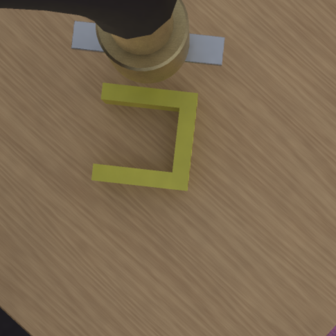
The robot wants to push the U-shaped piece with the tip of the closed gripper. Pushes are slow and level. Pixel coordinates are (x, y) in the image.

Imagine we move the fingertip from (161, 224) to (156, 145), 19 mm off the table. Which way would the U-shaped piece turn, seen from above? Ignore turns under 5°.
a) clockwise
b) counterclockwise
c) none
c
